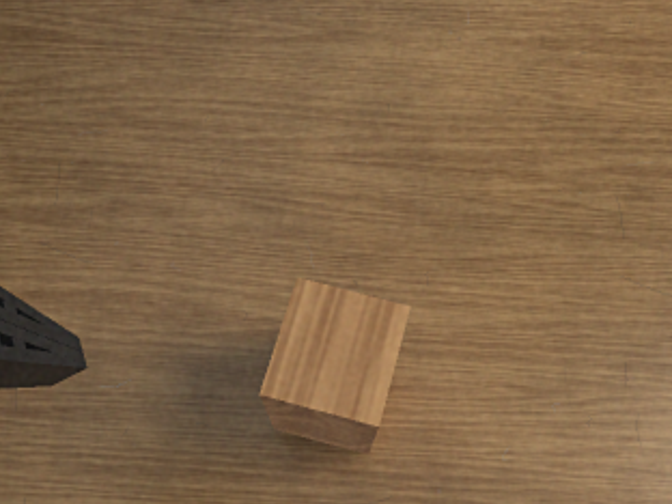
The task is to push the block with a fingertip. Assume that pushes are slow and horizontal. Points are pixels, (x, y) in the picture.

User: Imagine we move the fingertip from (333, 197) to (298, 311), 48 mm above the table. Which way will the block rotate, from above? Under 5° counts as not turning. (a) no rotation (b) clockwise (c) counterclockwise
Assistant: c

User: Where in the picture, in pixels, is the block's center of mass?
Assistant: (335, 373)

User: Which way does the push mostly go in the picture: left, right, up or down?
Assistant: down
